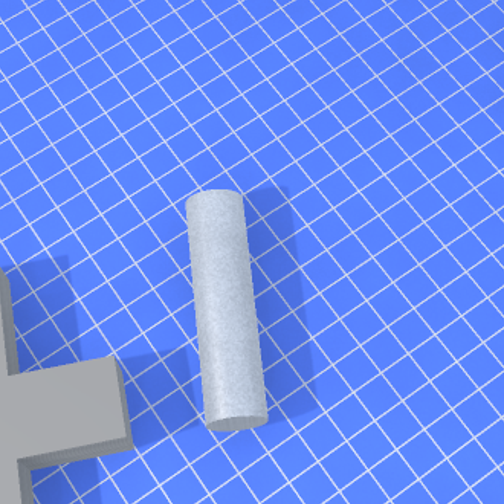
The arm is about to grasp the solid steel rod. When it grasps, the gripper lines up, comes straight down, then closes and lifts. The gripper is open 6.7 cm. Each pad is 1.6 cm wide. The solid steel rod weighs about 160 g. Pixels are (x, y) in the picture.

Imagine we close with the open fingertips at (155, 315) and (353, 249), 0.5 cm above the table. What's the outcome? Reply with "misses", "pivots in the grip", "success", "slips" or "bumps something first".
success
